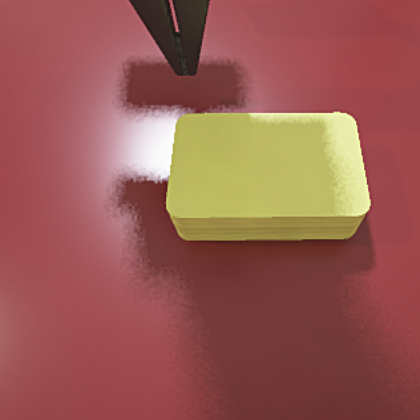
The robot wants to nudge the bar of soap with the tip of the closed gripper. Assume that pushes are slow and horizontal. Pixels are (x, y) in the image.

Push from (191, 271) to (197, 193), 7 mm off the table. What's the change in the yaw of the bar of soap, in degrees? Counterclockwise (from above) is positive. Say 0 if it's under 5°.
-21
